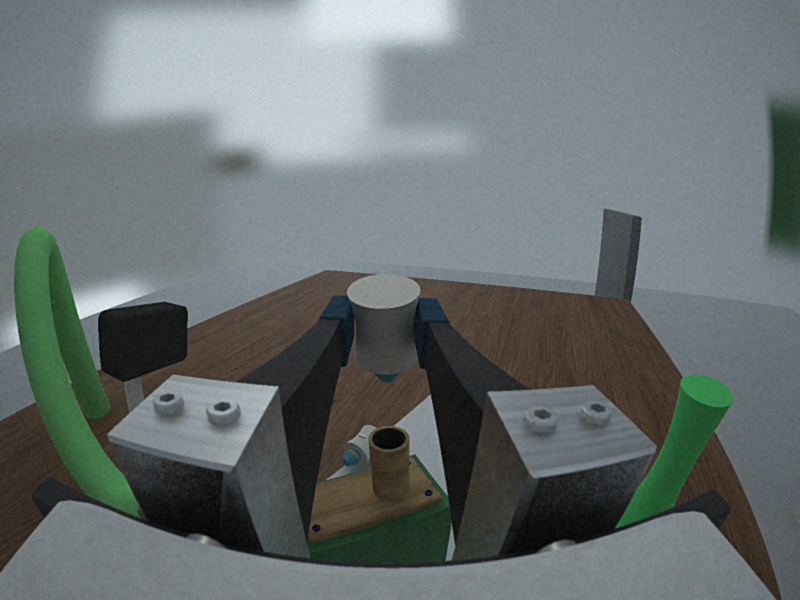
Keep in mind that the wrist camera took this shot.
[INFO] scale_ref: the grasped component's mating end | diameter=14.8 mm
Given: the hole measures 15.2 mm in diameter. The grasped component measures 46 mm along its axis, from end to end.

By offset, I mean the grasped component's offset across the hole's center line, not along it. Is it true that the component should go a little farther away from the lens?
No
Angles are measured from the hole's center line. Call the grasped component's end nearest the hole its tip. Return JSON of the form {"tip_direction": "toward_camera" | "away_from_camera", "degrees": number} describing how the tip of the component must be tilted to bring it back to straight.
{"tip_direction": "toward_camera", "degrees": 11}
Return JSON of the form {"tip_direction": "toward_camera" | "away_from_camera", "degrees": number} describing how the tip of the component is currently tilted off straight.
{"tip_direction": "away_from_camera", "degrees": 11}
